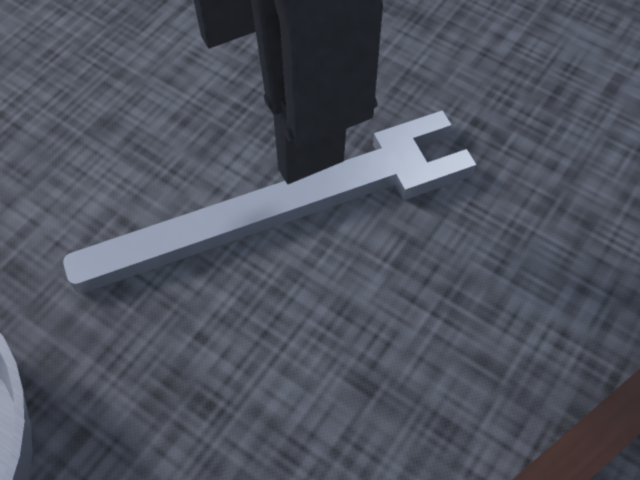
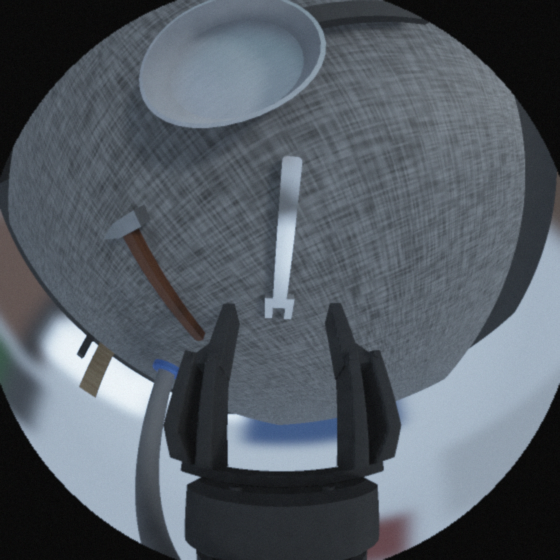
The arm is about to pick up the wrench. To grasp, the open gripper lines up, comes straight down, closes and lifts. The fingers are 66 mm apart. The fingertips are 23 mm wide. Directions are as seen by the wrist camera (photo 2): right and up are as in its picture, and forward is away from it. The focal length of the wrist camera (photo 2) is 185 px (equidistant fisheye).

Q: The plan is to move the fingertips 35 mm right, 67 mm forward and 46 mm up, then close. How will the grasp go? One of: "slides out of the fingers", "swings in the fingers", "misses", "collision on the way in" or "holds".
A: collision on the way in

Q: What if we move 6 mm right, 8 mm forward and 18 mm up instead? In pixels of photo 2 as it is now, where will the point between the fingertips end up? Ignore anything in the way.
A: (290, 289)

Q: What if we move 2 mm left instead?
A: (279, 314)
